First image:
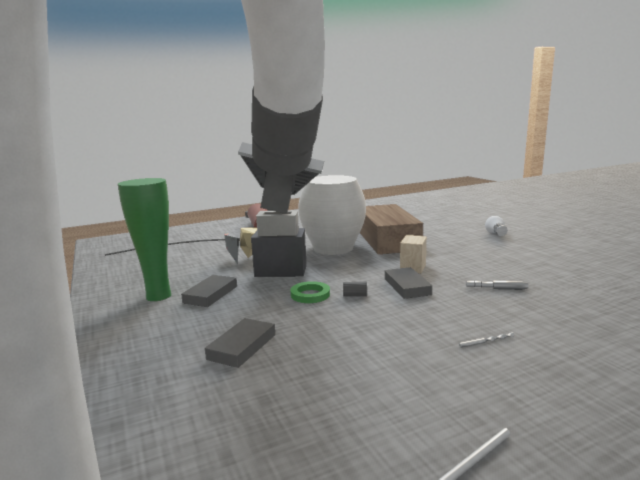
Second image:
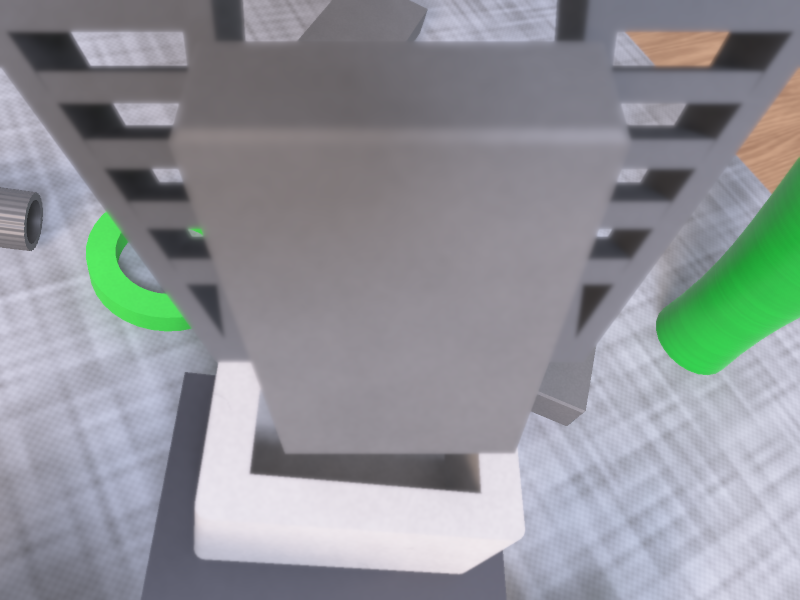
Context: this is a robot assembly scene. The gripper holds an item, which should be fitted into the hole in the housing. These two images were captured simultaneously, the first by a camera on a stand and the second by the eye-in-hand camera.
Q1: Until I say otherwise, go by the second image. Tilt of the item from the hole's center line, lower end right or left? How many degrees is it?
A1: 15 degrees right
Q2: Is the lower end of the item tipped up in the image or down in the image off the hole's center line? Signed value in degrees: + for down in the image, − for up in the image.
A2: 1
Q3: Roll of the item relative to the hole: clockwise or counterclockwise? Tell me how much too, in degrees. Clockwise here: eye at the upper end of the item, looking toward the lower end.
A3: 0 degrees
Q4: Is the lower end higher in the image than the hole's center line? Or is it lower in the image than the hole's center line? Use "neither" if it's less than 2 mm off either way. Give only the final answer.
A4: Higher
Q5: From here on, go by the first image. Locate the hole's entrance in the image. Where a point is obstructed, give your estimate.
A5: (277, 213)
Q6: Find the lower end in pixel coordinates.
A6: (274, 210)
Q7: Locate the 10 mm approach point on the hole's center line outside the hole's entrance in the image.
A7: (276, 205)
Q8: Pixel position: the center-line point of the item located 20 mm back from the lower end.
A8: (277, 194)
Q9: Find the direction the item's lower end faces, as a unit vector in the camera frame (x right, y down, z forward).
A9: [-0.22, 0.92, 0.32]
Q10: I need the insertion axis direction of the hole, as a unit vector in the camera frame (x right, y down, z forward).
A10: [0.04, 0.96, 0.29]
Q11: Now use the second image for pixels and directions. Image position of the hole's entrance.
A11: (370, 441)
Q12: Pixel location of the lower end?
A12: (399, 418)
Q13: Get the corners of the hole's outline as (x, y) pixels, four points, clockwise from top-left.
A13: (259, 389), (476, 413), (481, 493), (249, 474)
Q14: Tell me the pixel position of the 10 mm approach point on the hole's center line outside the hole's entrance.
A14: (385, 417)
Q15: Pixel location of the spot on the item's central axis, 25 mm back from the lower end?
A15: (399, 334)
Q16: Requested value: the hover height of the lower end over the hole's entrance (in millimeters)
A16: 4.4
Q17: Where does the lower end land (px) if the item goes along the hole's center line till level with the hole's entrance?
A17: (393, 429)
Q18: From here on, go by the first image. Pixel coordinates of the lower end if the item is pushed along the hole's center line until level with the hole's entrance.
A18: (274, 213)
